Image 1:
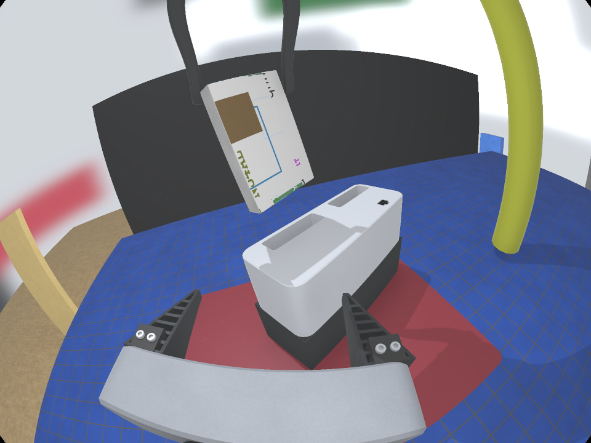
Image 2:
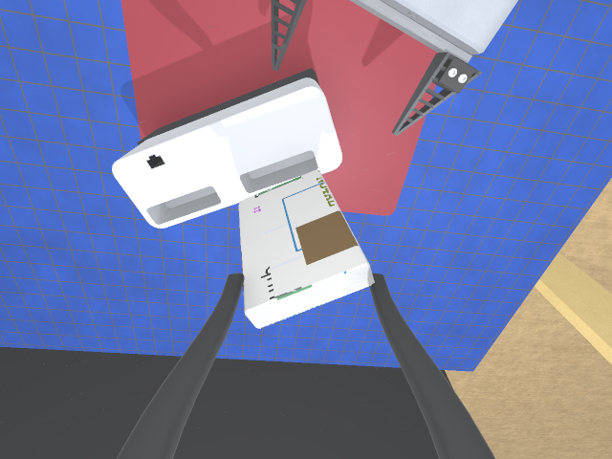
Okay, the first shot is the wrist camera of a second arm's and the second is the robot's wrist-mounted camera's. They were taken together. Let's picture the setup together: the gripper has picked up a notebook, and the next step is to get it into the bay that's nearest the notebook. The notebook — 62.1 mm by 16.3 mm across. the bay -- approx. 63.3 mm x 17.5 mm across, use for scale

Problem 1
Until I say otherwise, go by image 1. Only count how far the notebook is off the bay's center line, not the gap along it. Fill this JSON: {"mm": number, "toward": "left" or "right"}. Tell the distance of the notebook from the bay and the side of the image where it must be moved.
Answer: {"mm": 4, "toward": "right"}
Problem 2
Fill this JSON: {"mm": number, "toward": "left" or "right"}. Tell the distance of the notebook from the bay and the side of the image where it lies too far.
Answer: {"mm": 4, "toward": "left"}
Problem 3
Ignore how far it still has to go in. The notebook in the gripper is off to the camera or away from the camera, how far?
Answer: Away from the camera, 2 mm.
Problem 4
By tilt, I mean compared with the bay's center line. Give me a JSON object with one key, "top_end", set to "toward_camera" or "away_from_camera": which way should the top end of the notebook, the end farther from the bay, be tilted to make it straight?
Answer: {"top_end": "toward_camera"}
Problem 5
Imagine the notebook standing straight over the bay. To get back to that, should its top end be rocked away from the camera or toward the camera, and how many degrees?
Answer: Toward the camera, 2 degrees.
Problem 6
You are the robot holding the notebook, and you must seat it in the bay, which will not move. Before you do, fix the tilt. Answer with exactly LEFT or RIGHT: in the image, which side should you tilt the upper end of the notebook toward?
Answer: RIGHT
